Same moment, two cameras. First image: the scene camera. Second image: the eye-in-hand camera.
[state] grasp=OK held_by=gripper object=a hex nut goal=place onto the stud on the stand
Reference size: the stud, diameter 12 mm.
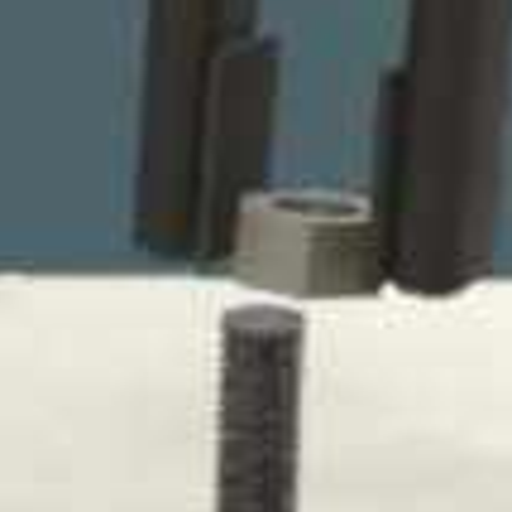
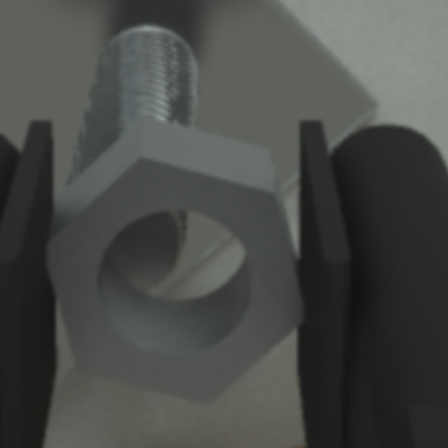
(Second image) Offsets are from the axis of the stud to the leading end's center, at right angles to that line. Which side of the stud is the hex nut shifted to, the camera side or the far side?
The camera side, 3.5 mm.
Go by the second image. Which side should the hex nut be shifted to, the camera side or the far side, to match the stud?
The far side, 3.5 mm.
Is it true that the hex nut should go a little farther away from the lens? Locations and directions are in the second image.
Yes
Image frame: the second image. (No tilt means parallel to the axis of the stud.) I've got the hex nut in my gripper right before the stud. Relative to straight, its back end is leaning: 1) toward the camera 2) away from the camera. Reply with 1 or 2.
1
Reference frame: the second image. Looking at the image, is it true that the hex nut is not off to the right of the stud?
No
